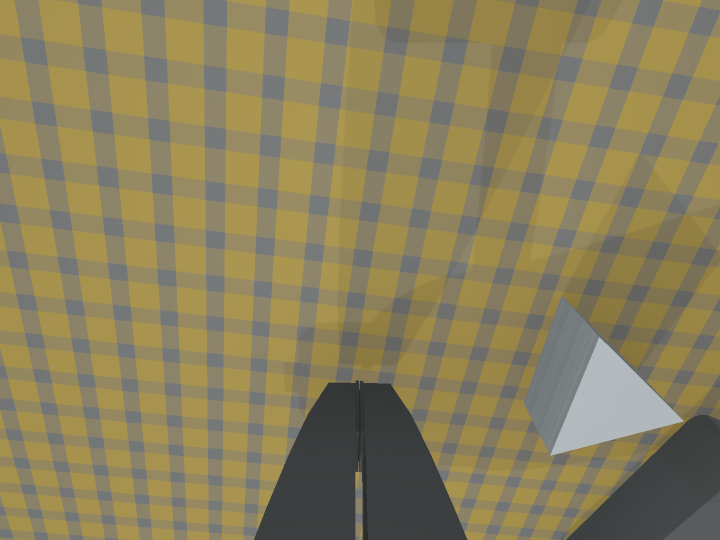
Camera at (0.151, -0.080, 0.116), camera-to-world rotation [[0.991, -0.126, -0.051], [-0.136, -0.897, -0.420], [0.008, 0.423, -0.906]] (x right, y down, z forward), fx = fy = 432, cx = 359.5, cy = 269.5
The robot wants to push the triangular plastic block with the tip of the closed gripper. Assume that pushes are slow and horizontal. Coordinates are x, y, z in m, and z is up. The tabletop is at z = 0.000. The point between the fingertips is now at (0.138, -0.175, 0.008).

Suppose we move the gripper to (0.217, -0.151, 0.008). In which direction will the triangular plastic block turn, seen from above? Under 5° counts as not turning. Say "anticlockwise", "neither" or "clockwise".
clockwise
